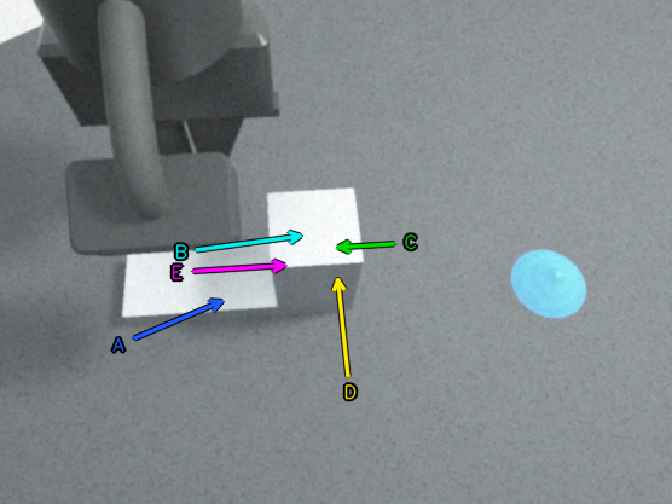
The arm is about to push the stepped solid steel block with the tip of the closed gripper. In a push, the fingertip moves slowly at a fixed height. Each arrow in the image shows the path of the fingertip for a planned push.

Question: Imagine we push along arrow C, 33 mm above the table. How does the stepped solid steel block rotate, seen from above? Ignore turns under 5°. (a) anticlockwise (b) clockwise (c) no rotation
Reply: c
